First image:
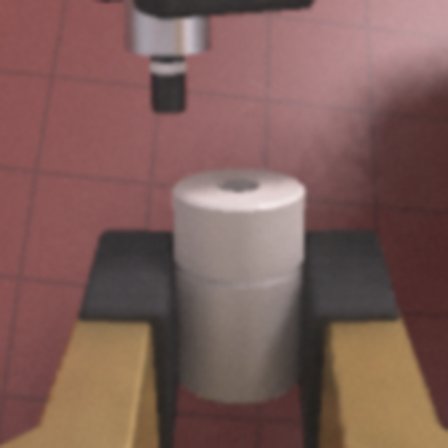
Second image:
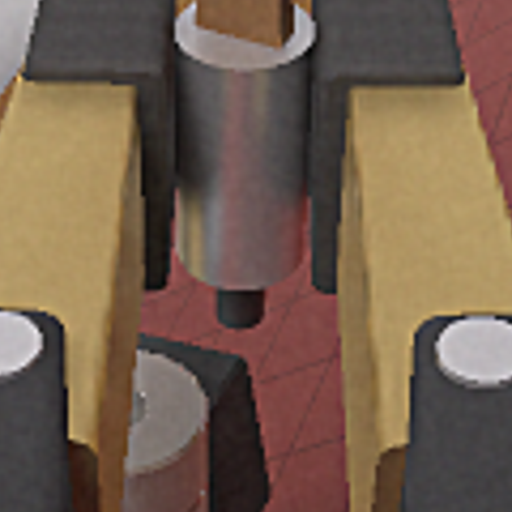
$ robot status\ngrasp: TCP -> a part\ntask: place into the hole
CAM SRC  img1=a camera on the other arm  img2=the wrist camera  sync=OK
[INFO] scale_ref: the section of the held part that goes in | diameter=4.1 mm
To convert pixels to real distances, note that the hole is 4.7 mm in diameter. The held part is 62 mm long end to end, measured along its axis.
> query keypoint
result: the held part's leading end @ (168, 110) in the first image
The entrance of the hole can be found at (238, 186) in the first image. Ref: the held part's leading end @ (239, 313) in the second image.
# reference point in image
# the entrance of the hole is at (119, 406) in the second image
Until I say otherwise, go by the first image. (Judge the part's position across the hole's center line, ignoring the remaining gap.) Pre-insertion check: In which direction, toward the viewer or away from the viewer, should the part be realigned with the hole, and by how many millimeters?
Toward the viewer, 7 mm
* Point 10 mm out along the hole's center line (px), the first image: (238, 97)
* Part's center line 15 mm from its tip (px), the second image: (242, 172)
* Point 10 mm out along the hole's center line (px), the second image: (114, 322)
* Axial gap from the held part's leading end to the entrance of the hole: 7 mm
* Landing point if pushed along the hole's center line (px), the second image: (238, 371)
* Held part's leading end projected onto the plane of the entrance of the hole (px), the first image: (169, 168)
